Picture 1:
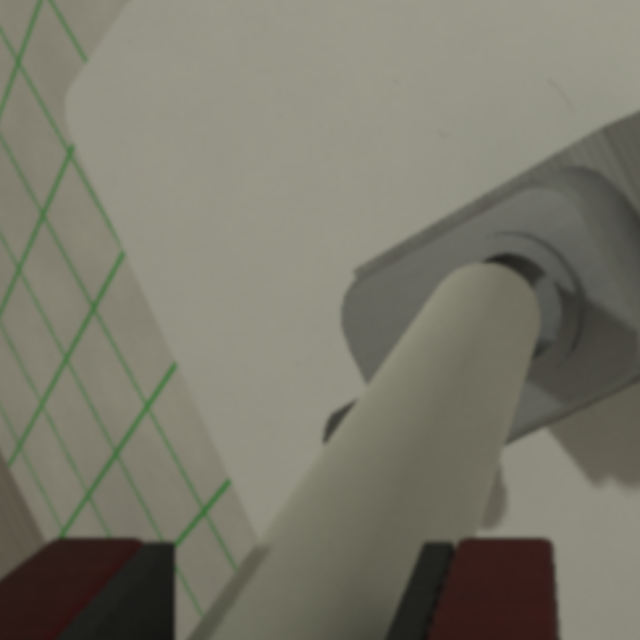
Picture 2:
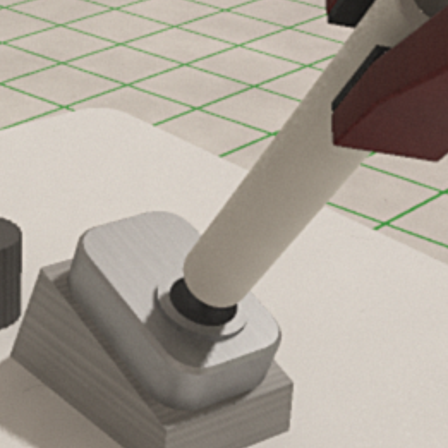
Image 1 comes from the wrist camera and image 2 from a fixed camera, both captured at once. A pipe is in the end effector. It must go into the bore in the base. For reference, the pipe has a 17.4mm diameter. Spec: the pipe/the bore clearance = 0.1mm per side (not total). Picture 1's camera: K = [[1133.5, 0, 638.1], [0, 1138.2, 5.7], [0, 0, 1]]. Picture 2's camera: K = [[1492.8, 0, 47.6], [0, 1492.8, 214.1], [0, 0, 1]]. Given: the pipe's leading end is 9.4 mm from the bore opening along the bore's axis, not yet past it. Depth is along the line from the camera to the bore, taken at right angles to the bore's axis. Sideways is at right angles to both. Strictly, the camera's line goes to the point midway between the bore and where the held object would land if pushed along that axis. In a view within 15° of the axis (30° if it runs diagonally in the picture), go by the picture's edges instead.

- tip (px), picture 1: (484, 319)
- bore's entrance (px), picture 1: (512, 307)
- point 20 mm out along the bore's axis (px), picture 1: (448, 345)
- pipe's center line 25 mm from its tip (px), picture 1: (458, 371)
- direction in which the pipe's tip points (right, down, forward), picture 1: [0.00, 0.00, 1.00]
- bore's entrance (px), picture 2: (203, 300)
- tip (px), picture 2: (216, 274)
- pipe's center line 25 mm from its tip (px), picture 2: (252, 230)
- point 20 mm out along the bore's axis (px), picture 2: (225, 242)
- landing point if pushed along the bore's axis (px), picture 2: (206, 300)
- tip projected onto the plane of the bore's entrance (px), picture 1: (512, 302)

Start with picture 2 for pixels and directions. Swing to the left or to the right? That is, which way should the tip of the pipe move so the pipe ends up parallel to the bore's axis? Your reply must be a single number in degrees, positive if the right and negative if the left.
9.0

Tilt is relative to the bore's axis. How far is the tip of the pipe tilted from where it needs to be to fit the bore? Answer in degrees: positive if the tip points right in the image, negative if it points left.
-9.0°

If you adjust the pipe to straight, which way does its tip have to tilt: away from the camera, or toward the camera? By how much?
Toward the camera, 19.2 degrees

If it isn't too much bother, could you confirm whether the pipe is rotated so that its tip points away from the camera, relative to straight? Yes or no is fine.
Yes
